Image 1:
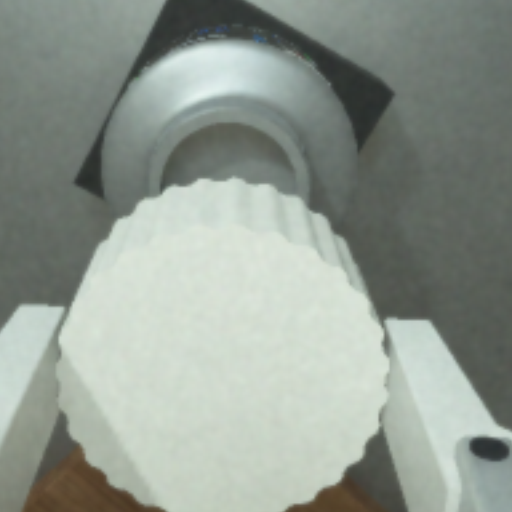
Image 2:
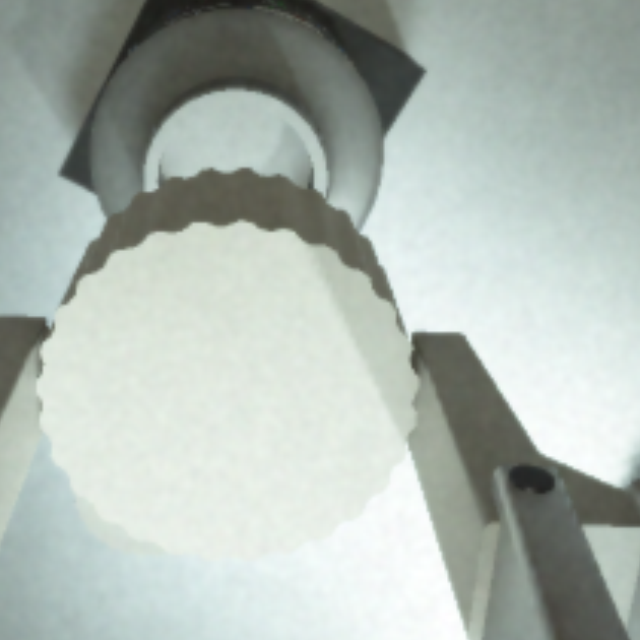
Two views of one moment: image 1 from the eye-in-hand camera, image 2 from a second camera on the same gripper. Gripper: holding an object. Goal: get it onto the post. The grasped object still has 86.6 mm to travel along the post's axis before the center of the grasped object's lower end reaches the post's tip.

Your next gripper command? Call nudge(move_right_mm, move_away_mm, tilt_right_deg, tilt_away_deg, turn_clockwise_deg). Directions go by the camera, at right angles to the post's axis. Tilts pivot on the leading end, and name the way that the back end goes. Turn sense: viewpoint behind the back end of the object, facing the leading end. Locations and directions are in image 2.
nudge(0.0, -0.1, 0, 0, 0)
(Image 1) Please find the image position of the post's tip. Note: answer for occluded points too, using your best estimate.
[228, 190]
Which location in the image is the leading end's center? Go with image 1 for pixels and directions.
[223, 314]
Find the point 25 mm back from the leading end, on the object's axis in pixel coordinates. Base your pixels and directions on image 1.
[221, 378]
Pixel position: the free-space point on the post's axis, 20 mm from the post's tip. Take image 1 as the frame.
[227, 211]
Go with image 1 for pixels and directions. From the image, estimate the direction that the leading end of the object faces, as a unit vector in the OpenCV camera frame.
[0.01, -0.36, 0.93]
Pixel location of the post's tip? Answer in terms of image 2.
[235, 181]
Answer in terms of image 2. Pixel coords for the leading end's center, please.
[230, 324]
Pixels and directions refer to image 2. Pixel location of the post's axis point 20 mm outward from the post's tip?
[234, 205]
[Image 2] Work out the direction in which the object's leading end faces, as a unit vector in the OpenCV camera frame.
[0.03, -0.36, 0.93]
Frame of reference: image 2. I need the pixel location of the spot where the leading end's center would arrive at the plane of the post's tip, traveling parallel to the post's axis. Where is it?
[235, 182]
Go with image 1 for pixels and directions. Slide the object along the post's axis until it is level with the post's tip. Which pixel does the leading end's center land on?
[228, 189]
